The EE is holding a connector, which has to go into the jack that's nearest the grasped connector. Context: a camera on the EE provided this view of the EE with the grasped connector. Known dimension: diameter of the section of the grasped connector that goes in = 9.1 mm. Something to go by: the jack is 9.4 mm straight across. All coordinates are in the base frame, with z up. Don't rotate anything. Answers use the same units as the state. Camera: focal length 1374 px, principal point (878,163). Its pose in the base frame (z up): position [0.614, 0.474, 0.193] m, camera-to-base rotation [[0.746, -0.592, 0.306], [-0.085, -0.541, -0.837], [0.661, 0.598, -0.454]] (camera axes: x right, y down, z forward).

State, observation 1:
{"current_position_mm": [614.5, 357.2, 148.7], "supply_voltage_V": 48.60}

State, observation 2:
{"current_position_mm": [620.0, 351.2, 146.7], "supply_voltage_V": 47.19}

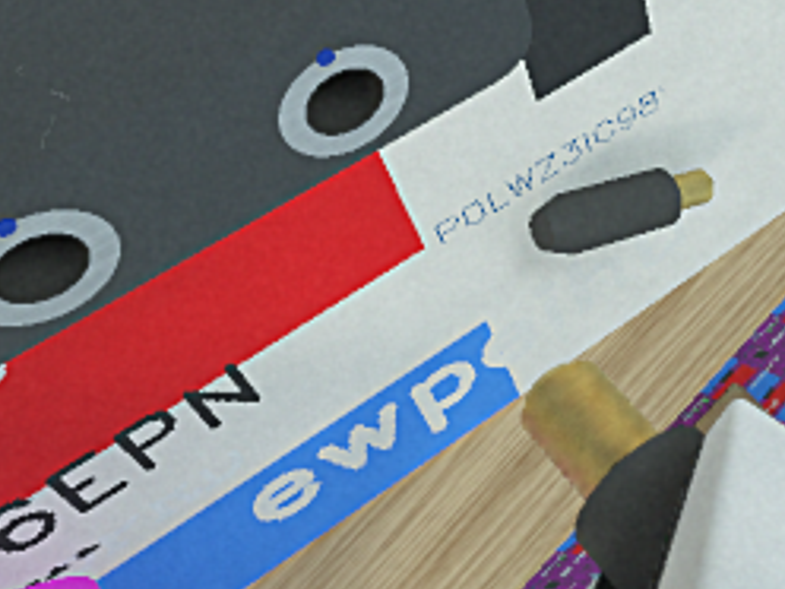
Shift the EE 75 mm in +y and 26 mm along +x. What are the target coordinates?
[646.0, 426.2, 146.7]
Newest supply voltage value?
47.19 V
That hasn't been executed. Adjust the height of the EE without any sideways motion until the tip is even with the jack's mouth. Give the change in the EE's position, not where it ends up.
[0.0, 0.0, -45.0]
